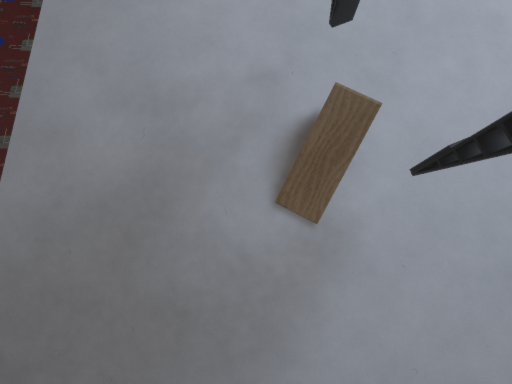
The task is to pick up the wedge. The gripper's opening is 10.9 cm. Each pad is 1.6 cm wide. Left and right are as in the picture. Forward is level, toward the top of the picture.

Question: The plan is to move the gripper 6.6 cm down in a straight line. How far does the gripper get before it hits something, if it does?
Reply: About 4.9 cm
